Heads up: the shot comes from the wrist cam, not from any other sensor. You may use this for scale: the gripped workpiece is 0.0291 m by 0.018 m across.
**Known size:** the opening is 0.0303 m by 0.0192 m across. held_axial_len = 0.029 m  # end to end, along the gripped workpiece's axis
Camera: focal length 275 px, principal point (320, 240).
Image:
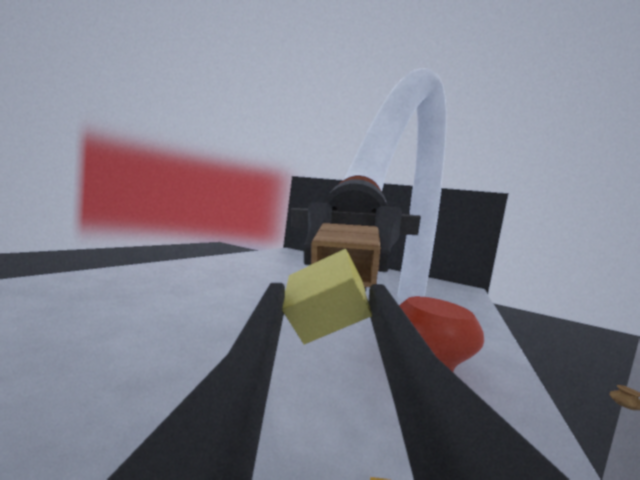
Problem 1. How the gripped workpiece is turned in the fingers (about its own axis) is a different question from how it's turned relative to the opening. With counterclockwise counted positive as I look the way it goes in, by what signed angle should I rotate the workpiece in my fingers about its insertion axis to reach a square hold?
-27.8°
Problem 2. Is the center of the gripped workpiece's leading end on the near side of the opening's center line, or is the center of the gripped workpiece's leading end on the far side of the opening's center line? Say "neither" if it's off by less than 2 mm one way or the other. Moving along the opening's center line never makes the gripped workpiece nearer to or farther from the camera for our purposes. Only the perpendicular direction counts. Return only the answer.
neither
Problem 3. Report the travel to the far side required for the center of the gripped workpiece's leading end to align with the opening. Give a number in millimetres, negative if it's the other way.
1.1
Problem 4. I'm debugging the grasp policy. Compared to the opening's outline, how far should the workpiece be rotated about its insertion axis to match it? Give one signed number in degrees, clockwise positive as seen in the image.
27.8°
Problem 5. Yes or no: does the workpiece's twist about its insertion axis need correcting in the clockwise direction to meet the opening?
Yes
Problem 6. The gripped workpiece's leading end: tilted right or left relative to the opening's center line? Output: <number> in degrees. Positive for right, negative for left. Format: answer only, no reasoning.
-9.5
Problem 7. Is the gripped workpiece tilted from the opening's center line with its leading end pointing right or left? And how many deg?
left, 9.5°
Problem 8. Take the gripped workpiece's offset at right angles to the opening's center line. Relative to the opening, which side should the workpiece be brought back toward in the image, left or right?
Right
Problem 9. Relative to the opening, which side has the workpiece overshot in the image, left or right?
Left
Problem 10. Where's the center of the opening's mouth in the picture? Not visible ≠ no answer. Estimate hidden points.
(344, 264)
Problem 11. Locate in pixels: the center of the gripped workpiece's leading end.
(325, 277)
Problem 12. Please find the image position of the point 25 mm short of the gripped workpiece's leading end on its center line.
(327, 307)
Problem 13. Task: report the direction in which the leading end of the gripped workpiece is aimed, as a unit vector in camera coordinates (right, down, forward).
[0.00, -0.32, 0.95]
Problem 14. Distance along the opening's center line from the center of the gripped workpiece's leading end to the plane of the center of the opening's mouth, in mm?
22.9 mm
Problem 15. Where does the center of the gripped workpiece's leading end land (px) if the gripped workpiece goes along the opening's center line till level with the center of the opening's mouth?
(331, 259)
